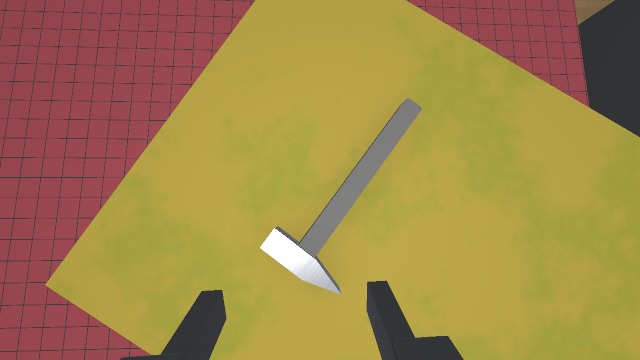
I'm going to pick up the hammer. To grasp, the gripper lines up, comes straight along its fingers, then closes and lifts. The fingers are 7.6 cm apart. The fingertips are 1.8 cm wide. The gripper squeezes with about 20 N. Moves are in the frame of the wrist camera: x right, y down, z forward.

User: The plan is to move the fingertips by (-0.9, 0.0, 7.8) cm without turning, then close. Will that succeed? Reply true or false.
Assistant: true
